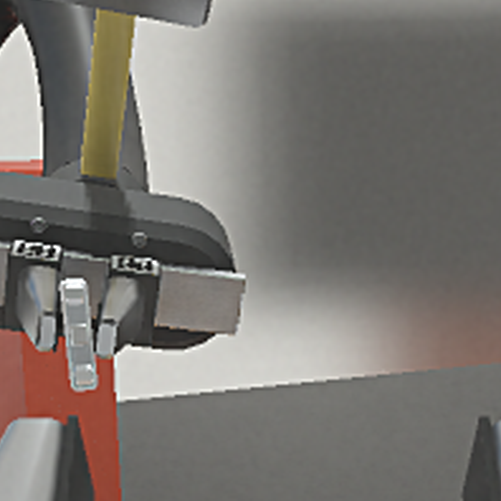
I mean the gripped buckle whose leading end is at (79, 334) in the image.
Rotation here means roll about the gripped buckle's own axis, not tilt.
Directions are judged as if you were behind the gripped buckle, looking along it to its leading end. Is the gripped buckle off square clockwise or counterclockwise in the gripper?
Clockwise
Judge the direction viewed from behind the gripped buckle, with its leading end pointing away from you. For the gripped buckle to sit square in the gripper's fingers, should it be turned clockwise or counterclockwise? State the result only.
Counterclockwise
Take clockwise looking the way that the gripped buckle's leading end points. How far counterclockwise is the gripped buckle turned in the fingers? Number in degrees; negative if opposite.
-13
